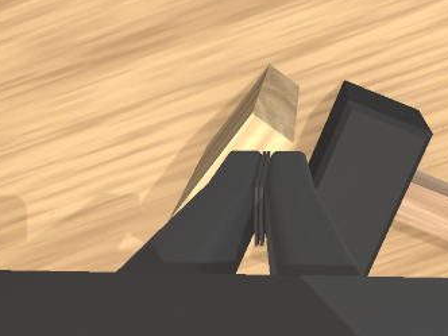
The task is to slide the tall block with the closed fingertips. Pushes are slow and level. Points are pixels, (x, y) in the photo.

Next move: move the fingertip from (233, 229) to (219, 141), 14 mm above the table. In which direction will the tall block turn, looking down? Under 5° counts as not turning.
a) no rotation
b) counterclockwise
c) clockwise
c
